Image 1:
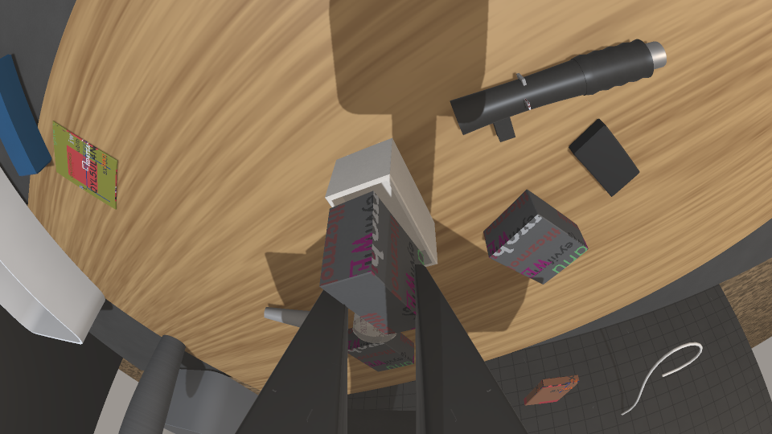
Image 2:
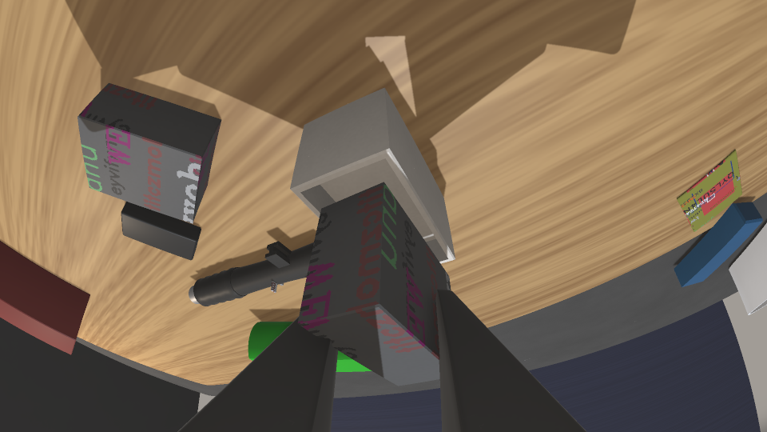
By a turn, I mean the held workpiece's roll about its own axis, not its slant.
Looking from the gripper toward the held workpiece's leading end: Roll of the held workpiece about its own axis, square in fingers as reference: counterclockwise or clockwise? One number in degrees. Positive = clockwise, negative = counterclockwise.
-28.7
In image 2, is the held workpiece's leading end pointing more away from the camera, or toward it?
Away
